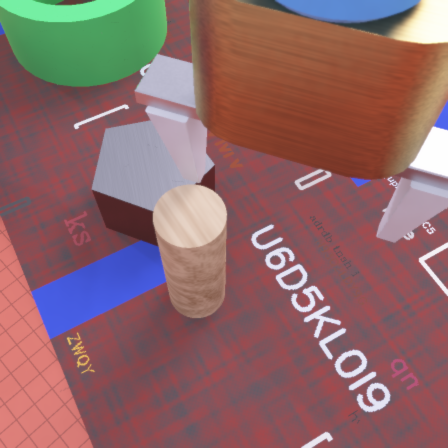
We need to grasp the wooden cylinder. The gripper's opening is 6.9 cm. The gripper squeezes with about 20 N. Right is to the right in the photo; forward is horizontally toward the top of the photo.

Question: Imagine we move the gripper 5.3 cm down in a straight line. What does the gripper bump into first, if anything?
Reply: The wooden cylinder
